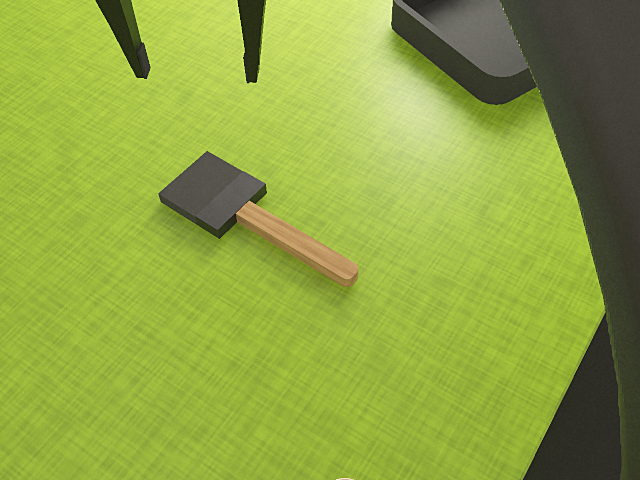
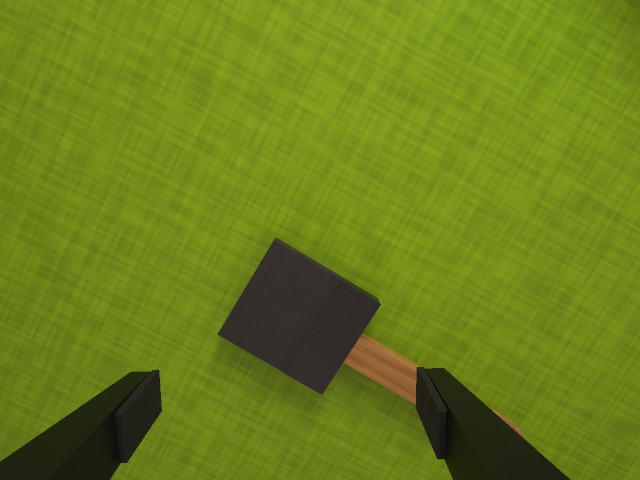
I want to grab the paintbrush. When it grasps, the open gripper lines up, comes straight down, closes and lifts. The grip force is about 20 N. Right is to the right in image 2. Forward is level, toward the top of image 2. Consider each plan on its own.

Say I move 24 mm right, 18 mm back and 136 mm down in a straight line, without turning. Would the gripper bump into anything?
Yes.

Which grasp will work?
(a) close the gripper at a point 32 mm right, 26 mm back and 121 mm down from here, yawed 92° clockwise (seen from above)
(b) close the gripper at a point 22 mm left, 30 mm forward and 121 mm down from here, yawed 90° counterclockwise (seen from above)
(a)

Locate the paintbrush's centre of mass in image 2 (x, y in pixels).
[347, 344]
